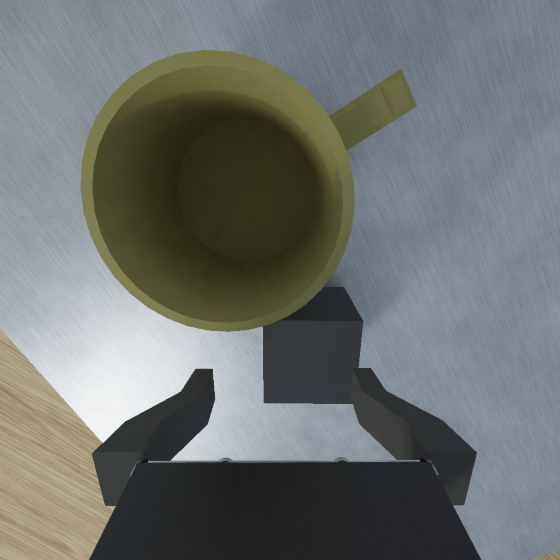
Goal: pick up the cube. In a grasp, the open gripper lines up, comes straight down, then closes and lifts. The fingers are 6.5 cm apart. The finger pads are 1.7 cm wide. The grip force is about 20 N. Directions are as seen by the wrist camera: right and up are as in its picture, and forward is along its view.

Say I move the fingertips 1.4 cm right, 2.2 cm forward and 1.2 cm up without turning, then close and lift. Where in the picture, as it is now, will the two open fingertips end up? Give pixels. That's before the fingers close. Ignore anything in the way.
(248, 349) and (369, 348)

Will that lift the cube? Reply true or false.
true
